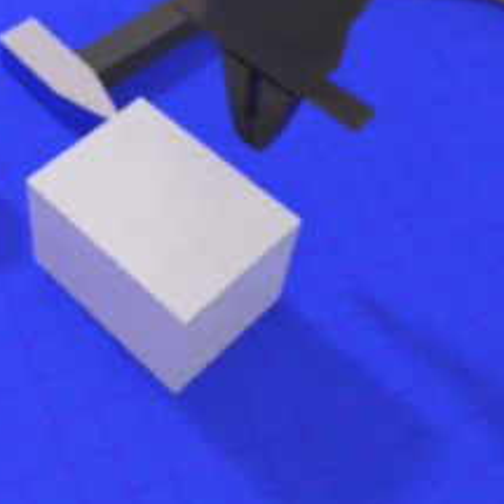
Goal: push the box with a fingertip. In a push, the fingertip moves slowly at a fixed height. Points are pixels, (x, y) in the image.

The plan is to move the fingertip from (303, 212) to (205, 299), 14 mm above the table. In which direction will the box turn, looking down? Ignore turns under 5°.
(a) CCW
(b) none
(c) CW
c
